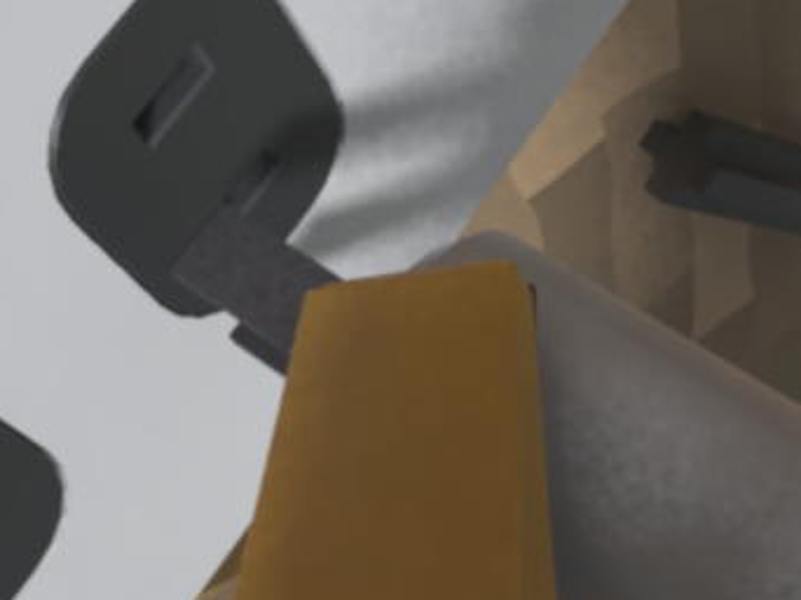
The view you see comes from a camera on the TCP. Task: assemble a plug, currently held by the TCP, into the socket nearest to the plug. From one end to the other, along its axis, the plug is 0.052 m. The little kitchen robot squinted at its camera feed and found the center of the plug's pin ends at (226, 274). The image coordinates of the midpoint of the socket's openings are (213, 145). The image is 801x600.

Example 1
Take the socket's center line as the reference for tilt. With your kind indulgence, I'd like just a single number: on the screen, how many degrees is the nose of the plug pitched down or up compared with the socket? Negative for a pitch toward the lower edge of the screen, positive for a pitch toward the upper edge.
+4°

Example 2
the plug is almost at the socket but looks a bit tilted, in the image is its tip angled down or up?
its tip is angled up.

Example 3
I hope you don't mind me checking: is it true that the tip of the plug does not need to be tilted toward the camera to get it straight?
Yes

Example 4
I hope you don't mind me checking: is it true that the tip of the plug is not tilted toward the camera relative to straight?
No

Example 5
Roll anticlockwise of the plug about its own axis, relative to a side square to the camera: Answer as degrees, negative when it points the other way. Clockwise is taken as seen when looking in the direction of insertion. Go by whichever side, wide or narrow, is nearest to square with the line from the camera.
-9

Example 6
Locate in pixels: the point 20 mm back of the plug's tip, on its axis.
(430, 410)

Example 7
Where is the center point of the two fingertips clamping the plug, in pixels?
(506, 406)

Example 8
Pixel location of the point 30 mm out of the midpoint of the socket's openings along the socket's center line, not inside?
(516, 297)

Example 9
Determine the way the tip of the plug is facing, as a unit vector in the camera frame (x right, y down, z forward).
[-0.80, -0.50, 0.34]

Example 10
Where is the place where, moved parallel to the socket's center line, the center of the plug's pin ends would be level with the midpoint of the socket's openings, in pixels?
(171, 244)
